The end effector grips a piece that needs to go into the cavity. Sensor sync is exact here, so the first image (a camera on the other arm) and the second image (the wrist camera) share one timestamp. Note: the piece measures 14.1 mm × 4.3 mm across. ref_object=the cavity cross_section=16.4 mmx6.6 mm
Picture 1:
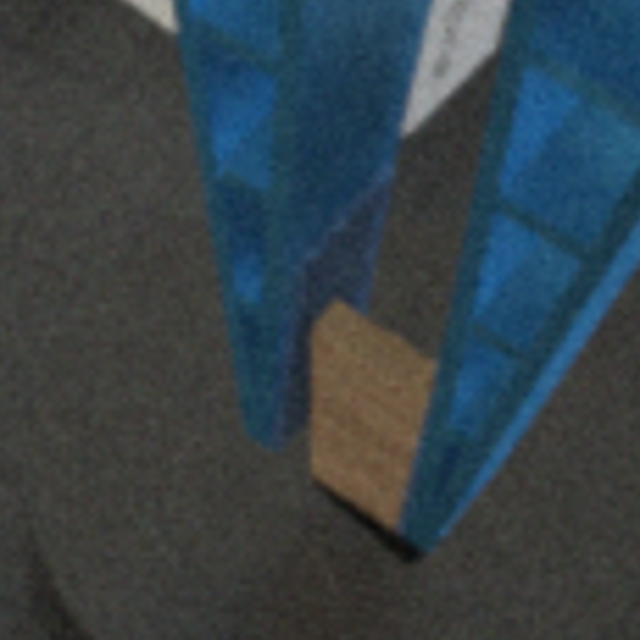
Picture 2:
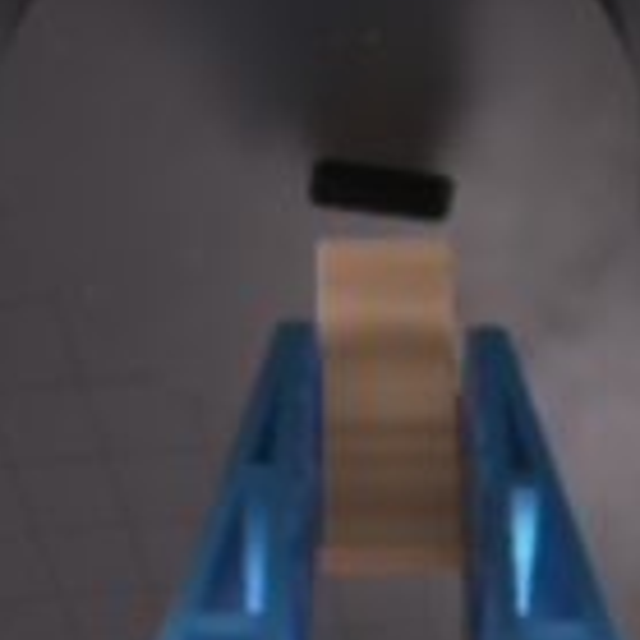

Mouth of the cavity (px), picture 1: [377, 506]
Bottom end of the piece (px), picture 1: [372, 493]
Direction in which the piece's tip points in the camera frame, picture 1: [0.06, 0.29, 0.96]
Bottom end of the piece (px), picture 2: [384, 252]
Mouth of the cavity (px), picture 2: [381, 191]
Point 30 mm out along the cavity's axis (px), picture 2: [387, 363]
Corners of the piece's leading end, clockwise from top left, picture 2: [320, 238], [448, 239], [446, 266], [320, 265]
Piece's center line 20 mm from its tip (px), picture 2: [387, 394]
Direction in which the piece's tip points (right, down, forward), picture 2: [-0.03, -0.84, 0.55]
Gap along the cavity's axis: 8 mm
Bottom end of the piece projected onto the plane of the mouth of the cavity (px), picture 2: [382, 212]
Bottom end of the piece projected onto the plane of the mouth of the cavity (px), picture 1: [364, 524]
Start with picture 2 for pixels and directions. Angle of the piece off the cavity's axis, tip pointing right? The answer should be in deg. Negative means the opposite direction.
0.3
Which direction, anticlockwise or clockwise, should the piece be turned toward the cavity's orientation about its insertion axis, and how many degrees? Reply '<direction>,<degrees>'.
clockwise,8.3
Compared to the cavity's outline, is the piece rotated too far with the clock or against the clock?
against
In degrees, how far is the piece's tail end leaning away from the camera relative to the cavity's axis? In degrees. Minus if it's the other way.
10.8
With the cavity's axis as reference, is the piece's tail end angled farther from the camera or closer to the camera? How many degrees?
10.8 degrees farther
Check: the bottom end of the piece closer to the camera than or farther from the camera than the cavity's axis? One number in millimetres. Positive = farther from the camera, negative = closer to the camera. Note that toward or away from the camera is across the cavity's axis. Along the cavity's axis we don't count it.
3
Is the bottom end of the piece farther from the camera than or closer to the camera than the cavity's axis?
Farther
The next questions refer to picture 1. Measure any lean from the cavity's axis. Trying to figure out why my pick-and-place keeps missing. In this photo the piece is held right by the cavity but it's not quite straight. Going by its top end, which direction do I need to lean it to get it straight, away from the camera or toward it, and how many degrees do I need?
Away from the camera, 10.2°
